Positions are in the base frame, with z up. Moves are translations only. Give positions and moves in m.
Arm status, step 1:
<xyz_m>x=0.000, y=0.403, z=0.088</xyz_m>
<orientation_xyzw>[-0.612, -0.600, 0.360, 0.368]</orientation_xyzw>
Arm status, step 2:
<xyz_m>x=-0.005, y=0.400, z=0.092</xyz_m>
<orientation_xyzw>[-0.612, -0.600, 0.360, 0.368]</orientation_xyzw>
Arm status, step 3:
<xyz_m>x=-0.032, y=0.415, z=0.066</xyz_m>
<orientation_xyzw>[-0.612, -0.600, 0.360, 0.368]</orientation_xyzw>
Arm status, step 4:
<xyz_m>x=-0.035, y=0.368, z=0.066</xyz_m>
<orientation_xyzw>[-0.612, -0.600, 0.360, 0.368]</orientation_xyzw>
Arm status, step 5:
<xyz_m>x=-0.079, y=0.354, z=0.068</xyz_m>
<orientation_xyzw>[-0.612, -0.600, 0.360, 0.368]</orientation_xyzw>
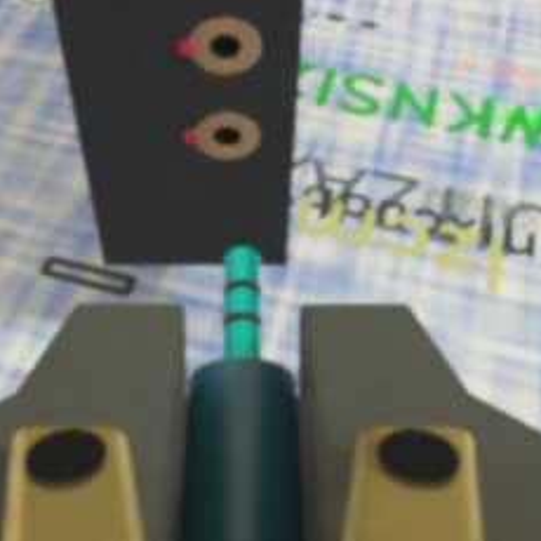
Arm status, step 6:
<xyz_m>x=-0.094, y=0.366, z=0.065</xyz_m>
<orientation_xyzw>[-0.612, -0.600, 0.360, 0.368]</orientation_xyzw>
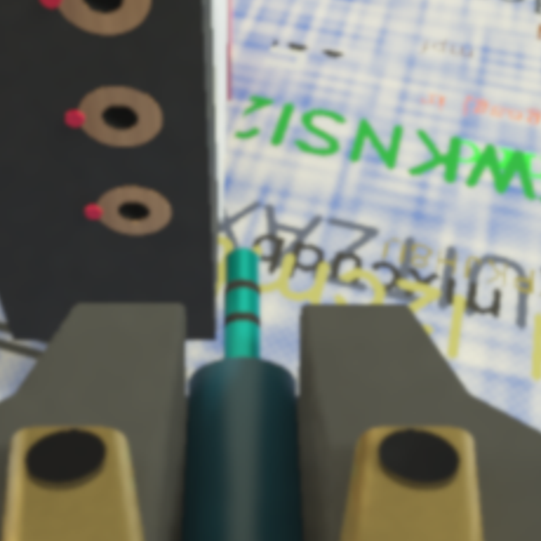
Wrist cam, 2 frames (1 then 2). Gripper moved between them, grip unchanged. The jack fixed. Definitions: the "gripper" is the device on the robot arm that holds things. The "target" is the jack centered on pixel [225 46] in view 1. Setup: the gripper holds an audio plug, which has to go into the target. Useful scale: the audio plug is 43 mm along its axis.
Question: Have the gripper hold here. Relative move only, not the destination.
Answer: x=0.000, y=0.000, z=0.000
